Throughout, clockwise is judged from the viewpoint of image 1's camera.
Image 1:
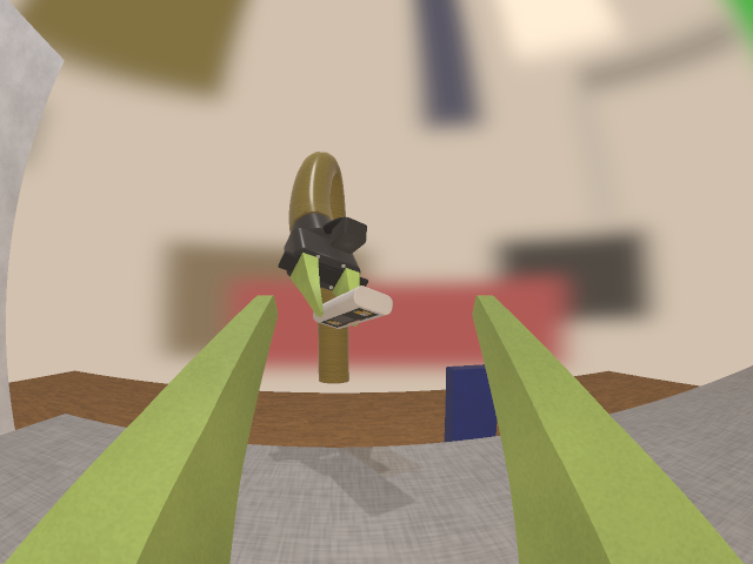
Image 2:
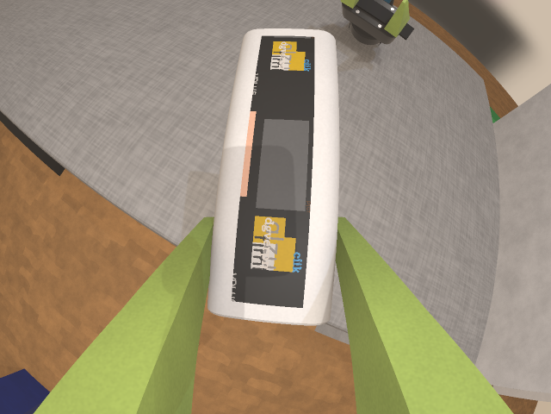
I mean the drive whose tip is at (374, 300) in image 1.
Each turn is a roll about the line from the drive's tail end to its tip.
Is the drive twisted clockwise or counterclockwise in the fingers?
clockwise
